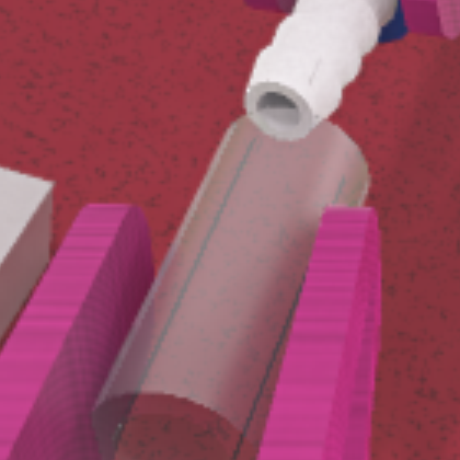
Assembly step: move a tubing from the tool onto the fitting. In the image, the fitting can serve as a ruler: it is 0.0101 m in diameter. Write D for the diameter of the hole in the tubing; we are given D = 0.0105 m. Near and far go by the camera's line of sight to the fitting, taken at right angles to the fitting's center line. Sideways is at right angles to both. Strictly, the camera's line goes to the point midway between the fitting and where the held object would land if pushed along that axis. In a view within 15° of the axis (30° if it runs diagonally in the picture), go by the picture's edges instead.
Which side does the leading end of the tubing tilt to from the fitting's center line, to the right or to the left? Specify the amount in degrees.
6 degrees left
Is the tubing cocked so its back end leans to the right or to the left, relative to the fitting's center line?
right
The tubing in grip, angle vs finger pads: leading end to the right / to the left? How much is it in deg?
9 degrees right
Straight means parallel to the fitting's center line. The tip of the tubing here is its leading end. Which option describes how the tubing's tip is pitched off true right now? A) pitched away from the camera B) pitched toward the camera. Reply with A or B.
A
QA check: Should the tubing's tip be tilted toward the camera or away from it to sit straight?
The tip should be tilted 4° toward the camera.
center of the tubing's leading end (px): (295, 166)
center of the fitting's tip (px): (278, 111)
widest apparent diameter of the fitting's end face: 74 px
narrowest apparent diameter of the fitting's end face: 51 px
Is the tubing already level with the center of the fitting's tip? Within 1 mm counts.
no
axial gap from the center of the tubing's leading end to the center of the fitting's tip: 8.1 mm
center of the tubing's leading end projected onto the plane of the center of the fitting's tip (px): (324, 119)
